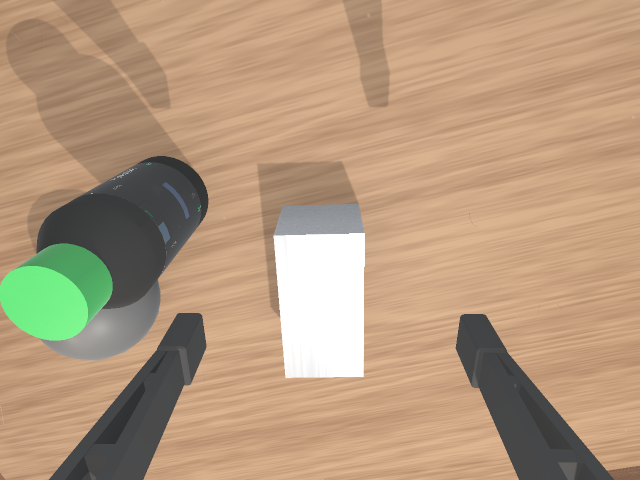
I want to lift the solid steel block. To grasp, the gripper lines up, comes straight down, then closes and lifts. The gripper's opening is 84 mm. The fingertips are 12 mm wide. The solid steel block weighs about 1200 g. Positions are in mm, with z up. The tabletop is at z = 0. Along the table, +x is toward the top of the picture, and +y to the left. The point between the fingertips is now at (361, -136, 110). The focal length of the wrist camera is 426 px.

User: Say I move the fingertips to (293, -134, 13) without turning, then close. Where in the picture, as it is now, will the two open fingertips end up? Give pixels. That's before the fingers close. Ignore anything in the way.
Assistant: (258, 329) and (396, 330)

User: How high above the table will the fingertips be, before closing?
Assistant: 13 mm

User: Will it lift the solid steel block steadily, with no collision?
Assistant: No
